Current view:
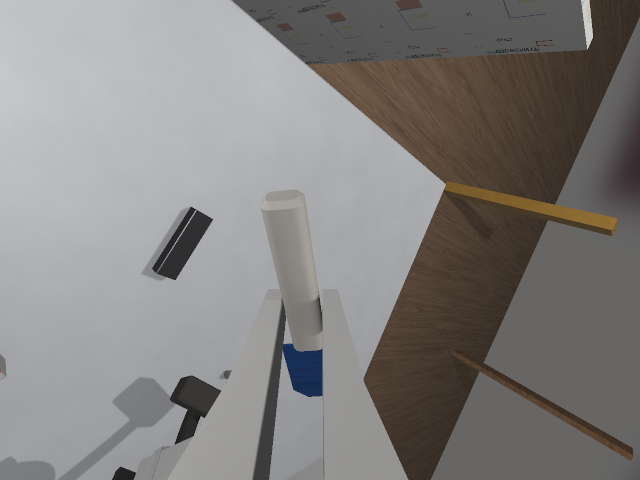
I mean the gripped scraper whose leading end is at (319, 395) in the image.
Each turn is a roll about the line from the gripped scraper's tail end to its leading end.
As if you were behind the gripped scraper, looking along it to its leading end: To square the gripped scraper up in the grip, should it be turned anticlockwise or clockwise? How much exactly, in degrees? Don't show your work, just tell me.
0°

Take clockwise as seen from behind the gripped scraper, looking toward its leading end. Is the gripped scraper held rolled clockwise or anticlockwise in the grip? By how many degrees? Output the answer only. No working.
0°

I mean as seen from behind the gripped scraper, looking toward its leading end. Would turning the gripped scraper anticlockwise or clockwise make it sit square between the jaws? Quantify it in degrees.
0°
